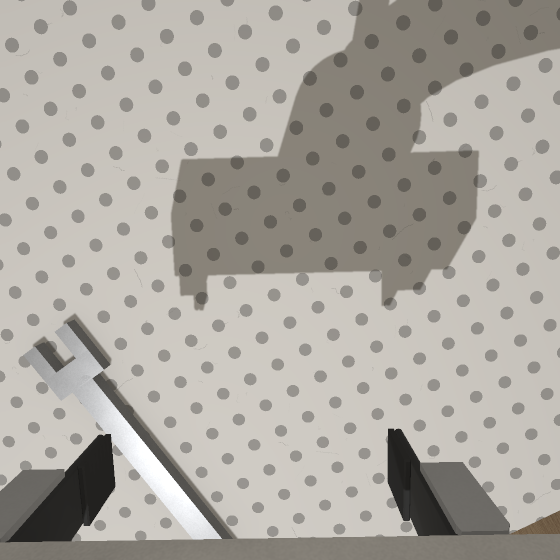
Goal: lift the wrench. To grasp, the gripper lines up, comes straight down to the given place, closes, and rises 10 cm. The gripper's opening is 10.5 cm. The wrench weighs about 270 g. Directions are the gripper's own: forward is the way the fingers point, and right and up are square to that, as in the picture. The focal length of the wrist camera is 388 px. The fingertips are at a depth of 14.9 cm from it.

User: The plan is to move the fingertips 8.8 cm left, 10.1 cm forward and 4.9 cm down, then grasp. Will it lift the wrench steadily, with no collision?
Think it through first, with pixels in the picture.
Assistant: Open fingertips: [54, 441] and [212, 438]
Their height above the table: 0.5 cm
Way in: clear.
The fingers overlap it by 0.5 cm from their tips.
Width at the pads: 3.3 cm
Once gripped, the pads press on it head-on.
Weight: about 270 g
Center of mass: [134, 442], 0.2 cm horizontally from the middle of where it's gripped
The pads can hold that.
Answer: Yes.

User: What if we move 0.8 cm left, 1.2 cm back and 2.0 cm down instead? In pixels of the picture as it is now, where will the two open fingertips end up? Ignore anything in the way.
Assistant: [82, 531] and [373, 526]

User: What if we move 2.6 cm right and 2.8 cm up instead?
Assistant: [176, 388] and [458, 382]

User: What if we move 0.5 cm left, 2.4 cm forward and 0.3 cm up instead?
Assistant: [125, 422] and [361, 417]

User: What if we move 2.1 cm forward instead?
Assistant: [135, 431] and [374, 426]
